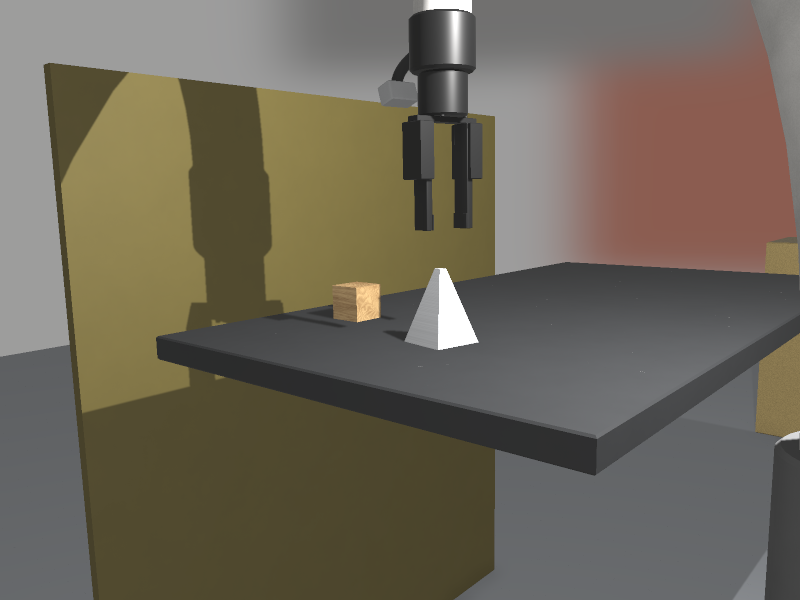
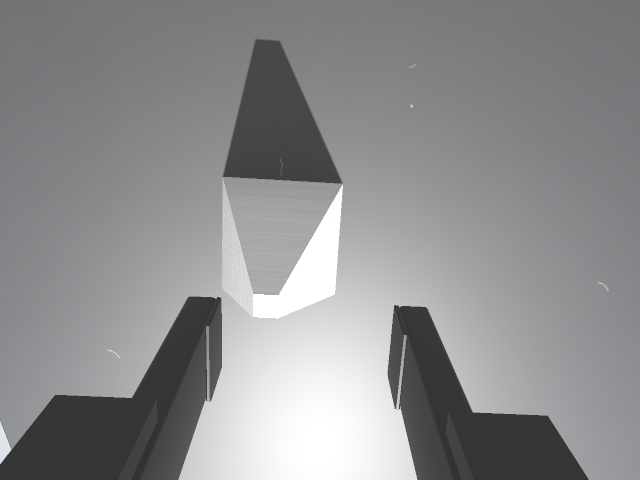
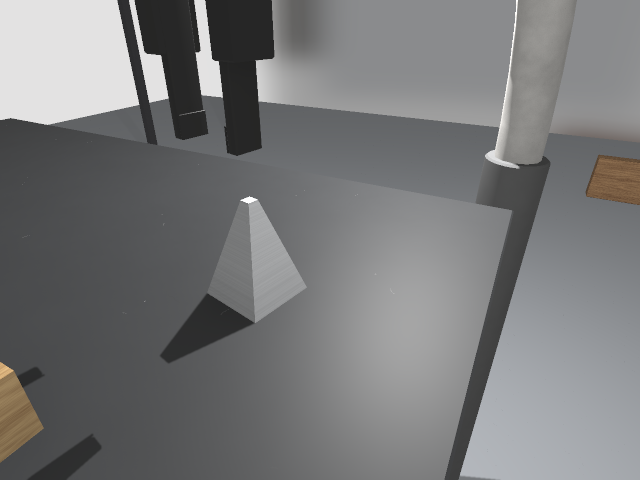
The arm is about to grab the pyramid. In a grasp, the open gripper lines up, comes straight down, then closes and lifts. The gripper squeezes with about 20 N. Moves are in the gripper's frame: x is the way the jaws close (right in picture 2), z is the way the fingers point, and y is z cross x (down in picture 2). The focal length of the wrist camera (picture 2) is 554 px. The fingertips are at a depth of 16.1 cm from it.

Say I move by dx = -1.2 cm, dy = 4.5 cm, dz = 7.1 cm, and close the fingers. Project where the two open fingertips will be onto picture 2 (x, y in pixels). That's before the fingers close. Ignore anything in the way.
(221, 348) and (333, 353)

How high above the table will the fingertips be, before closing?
5.7 cm

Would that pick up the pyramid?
No.
